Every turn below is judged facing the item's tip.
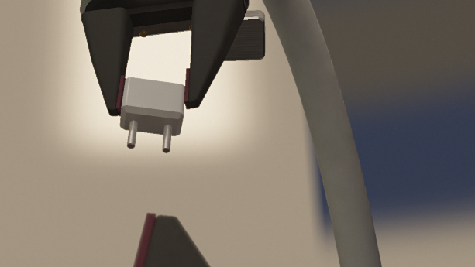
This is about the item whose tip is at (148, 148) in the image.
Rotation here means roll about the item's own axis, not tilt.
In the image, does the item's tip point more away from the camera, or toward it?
Toward

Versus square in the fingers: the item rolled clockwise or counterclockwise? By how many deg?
Clockwise, 19 degrees

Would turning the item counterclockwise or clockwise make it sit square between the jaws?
Counterclockwise
